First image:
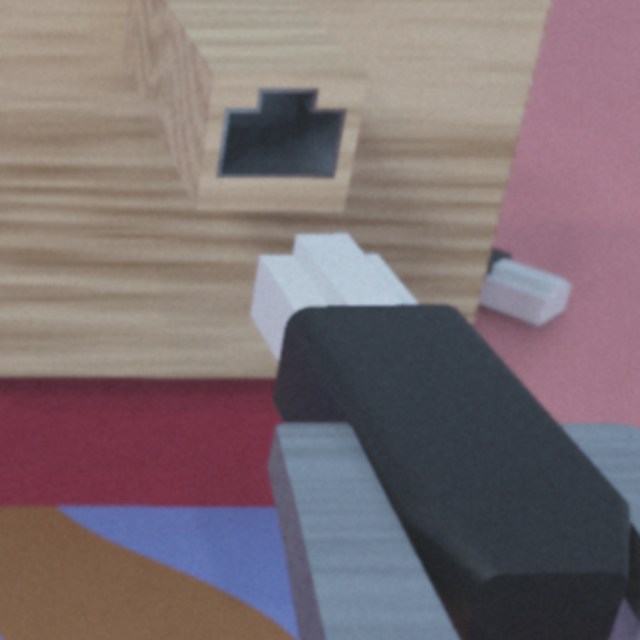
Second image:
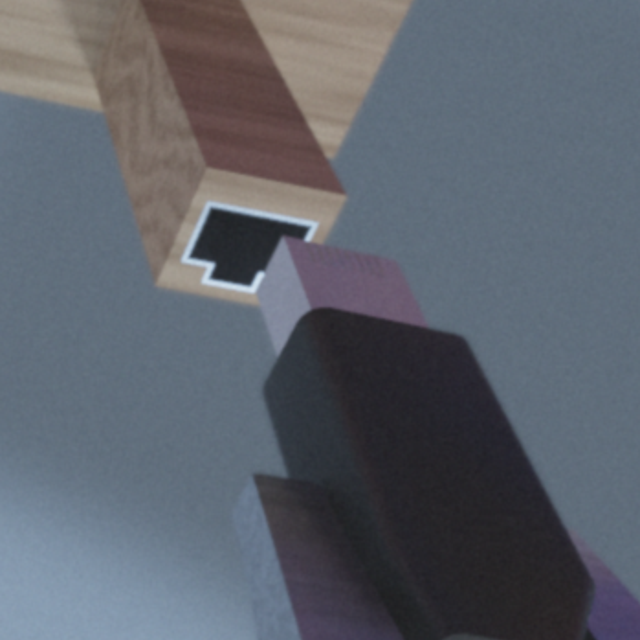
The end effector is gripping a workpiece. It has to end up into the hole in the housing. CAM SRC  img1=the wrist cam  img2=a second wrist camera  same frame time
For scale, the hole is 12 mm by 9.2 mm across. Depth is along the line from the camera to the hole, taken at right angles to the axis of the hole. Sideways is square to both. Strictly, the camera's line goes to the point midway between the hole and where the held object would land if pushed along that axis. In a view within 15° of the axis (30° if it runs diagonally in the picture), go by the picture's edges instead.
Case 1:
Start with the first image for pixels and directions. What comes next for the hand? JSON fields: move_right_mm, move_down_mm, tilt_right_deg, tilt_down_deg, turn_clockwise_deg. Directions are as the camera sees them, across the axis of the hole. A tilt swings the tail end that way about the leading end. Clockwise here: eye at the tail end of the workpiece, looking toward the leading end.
{"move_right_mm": 0.3, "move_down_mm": -7.9, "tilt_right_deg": -2, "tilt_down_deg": 0, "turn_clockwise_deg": 0}
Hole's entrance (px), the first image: (280, 143)
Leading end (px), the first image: (312, 283)
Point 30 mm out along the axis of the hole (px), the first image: (365, 264)
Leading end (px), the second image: (324, 274)
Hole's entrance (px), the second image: (249, 242)
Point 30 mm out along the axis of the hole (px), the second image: (319, 412)
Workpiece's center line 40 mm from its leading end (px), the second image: (445, 568)
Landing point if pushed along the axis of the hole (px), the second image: (280, 181)
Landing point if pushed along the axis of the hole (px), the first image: (268, 211)
